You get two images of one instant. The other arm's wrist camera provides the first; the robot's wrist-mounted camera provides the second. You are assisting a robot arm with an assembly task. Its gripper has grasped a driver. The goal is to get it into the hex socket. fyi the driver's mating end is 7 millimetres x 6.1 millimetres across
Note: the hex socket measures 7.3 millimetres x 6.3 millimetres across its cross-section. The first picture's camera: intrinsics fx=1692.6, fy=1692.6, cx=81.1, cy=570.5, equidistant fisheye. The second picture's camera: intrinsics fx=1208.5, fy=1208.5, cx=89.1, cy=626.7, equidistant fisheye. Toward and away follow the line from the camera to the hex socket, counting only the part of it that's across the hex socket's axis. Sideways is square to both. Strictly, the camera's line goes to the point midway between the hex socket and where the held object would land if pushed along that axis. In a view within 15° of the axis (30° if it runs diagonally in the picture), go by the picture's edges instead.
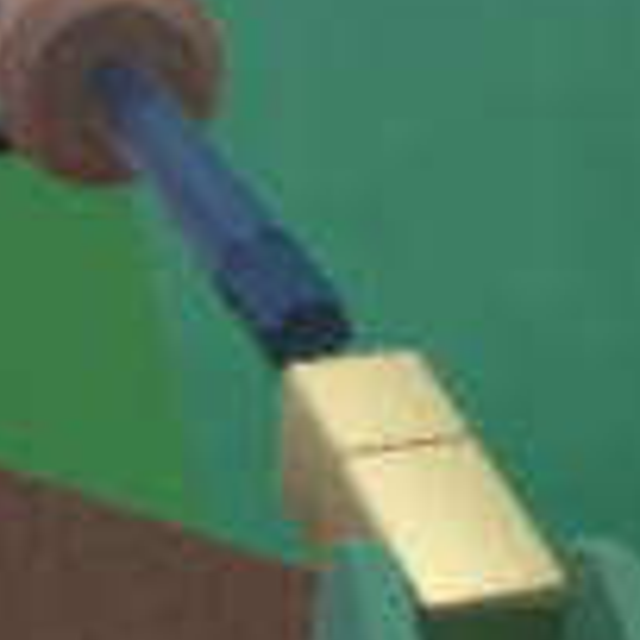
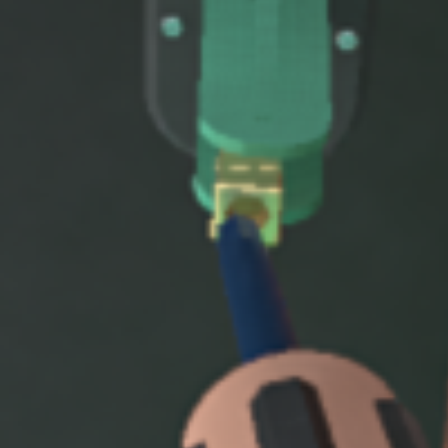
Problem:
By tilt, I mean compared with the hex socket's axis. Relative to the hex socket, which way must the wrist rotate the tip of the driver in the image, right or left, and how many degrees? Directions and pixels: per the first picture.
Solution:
Left, 3 degrees

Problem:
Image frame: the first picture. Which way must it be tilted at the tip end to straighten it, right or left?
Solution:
left

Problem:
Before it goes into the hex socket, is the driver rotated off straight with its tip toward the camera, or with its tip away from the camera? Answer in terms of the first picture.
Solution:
It's rotated with its tip toward the camera.

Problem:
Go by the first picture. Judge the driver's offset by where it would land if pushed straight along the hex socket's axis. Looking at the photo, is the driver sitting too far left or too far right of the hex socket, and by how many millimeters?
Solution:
Too far right, 0.8 mm

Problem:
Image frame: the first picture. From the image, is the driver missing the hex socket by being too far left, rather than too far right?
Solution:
No

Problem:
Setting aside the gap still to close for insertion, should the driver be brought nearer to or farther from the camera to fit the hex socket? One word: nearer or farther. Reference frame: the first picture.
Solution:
farther

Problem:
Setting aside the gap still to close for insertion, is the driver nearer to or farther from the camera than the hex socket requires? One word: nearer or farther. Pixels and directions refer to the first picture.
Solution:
nearer
